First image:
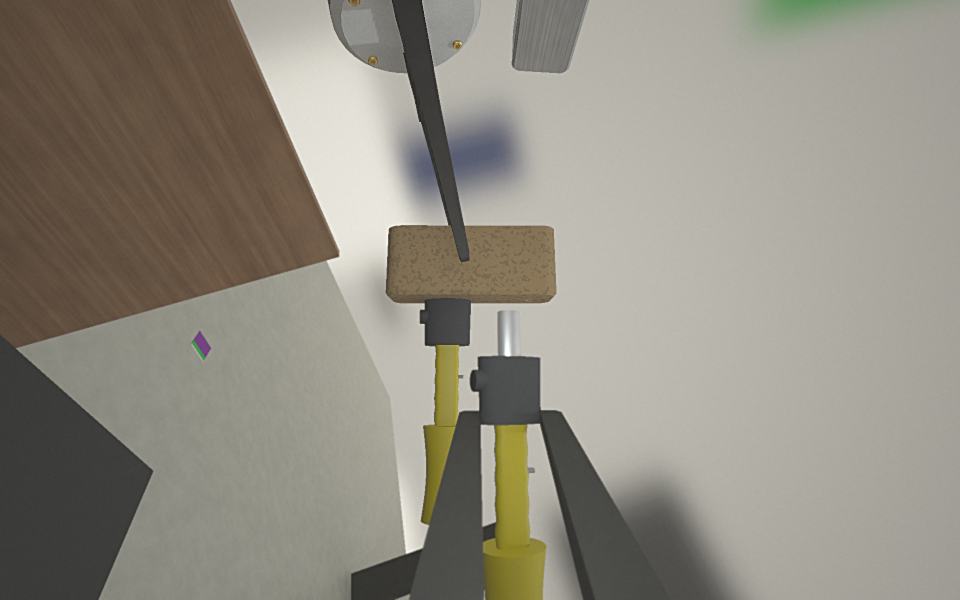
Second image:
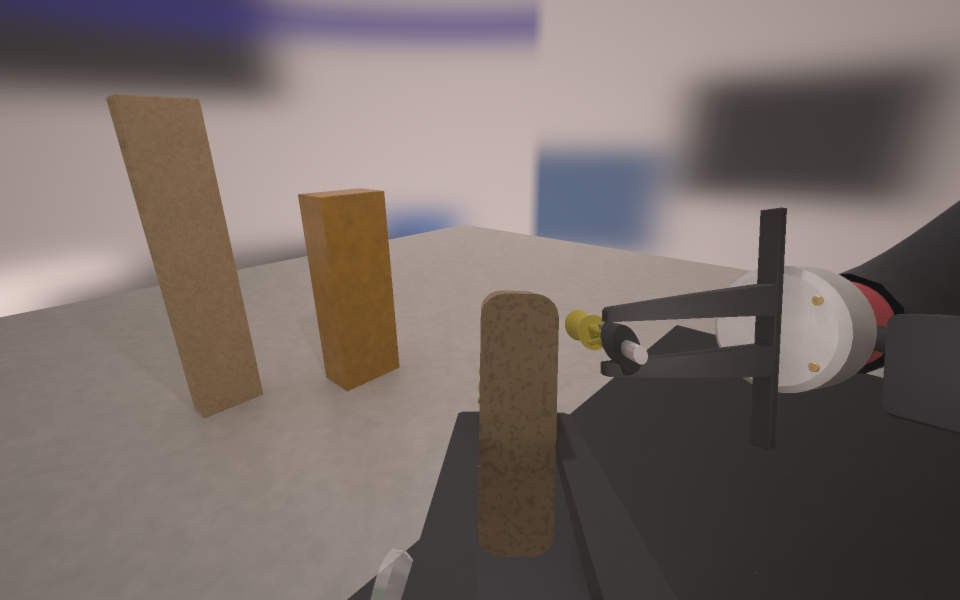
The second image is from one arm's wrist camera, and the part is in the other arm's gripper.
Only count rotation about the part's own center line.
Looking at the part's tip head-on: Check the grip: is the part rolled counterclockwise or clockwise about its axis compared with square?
Counterclockwise
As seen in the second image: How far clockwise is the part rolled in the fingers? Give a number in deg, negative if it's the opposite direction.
-19
